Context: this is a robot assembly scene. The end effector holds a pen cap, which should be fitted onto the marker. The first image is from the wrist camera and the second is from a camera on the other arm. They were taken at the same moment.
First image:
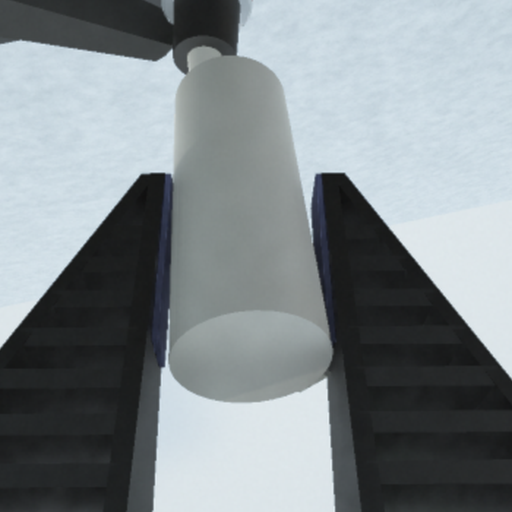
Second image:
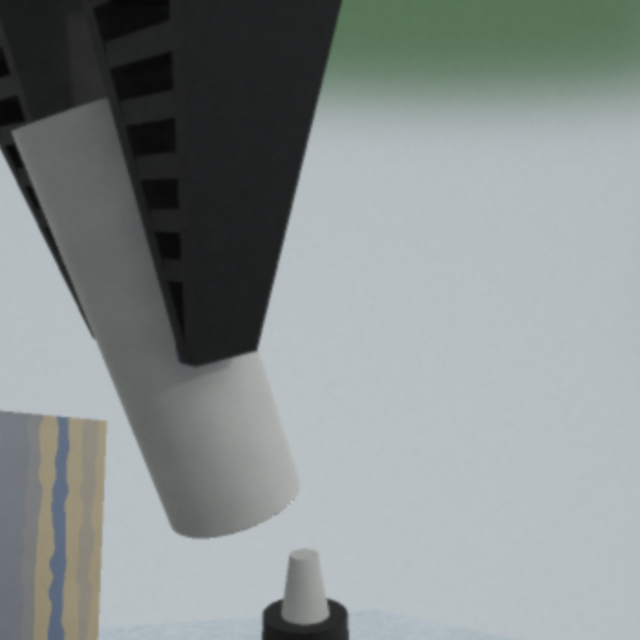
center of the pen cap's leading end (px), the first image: [230, 103]
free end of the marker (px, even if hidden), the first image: [203, 96]
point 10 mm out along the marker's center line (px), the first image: [201, 139]
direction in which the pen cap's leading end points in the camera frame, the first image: [-0.07, -0.69, 0.72]
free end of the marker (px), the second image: [304, 554]
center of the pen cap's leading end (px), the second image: [235, 503]
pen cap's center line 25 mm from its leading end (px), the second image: [174, 332]
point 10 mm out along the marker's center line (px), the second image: [302, 487]
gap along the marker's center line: 7.9 mm
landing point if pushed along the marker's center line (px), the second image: [238, 555]
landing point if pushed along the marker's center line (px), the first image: [230, 68]
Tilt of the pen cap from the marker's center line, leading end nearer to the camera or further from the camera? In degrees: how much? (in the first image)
16.3° further
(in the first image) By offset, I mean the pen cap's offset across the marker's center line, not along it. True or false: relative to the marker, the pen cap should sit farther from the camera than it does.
True
